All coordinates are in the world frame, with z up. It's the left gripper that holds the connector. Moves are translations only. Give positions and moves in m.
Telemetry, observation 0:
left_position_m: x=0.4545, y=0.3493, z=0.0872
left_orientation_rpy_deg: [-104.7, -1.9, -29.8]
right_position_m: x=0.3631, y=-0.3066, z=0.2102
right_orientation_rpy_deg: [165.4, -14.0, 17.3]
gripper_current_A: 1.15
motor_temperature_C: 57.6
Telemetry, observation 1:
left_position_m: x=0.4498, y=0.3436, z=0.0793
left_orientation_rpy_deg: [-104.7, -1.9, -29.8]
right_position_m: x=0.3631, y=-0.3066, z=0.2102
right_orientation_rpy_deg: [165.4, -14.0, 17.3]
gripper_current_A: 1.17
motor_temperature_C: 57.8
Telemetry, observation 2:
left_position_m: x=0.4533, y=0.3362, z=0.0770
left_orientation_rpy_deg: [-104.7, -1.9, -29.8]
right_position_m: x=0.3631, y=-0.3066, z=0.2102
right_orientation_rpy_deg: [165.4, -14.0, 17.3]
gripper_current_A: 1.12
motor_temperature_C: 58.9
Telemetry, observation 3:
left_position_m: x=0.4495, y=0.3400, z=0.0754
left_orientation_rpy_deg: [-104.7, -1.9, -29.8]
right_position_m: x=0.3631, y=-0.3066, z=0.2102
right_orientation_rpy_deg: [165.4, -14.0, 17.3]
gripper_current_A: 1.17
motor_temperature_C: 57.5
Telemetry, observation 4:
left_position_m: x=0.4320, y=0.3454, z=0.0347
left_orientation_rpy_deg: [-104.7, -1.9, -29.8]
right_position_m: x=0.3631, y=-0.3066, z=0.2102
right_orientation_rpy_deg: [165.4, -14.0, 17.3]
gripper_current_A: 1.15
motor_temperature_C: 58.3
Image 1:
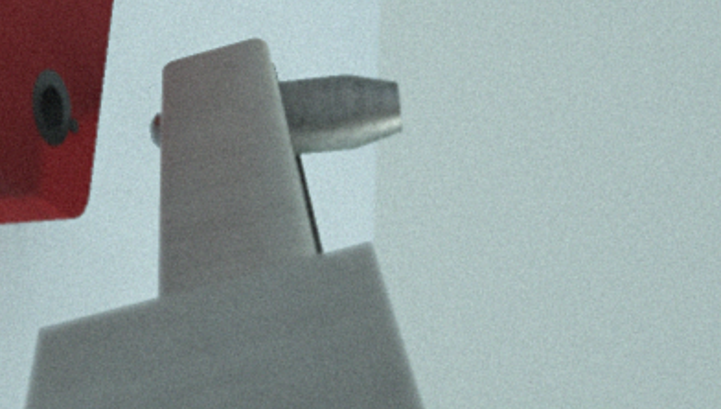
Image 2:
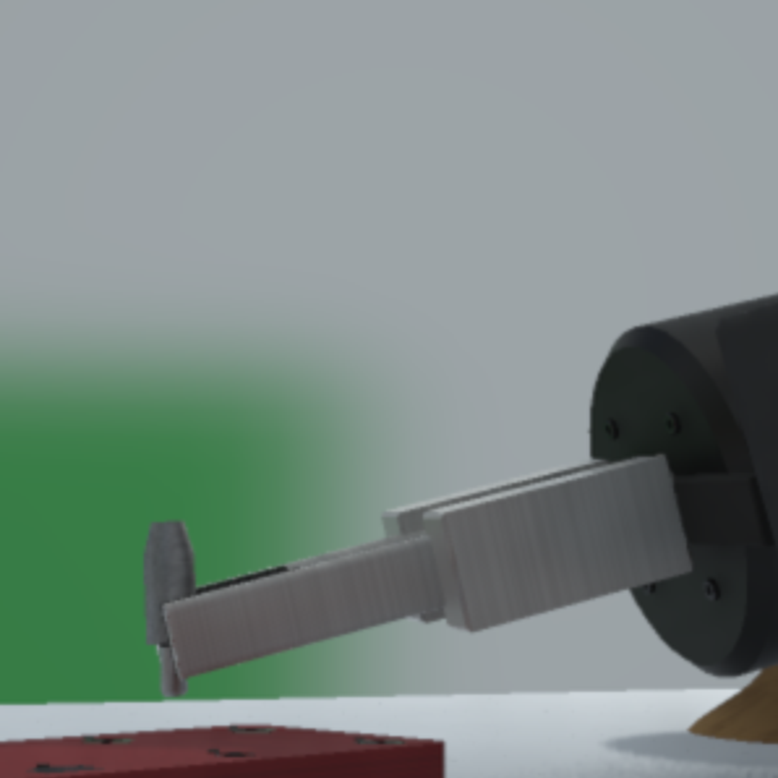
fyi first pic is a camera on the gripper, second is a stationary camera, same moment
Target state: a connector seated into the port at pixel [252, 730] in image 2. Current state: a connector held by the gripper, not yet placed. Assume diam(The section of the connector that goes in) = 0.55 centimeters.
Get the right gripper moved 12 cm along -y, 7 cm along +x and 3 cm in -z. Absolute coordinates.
x=0.4331, y=-0.4266, z=0.1802
